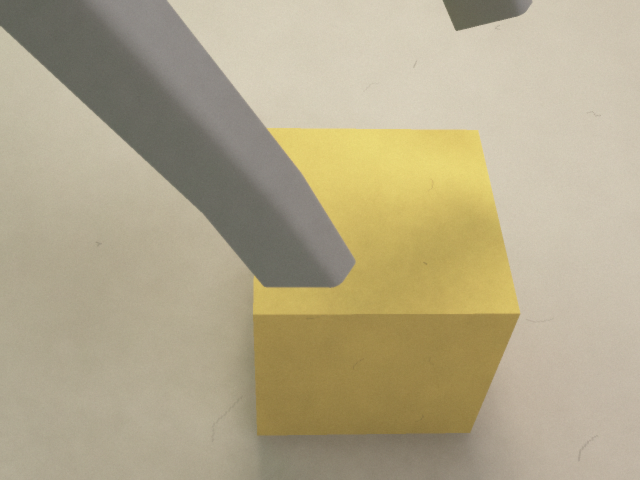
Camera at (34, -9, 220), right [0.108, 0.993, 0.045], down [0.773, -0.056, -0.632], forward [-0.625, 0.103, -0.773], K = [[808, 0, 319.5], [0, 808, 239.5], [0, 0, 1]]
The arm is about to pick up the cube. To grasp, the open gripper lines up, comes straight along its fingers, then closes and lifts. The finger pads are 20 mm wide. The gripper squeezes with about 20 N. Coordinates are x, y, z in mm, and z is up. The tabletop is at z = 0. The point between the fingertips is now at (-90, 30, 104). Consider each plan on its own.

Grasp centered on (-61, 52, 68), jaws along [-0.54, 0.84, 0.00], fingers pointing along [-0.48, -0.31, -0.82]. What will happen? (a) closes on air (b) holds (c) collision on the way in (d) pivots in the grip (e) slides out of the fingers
a

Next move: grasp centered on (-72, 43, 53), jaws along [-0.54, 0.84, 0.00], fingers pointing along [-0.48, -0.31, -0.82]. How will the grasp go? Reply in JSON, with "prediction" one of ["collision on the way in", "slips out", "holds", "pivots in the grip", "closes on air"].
{"prediction": "slips out"}

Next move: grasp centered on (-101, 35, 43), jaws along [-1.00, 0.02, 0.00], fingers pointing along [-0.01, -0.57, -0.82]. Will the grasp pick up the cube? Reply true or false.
true

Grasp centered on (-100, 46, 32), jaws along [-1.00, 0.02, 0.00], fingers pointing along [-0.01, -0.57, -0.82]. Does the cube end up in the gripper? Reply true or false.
true

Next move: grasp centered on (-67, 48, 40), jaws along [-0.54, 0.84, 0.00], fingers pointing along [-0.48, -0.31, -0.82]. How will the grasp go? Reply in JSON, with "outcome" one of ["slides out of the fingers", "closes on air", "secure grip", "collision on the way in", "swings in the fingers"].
{"outcome": "slides out of the fingers"}
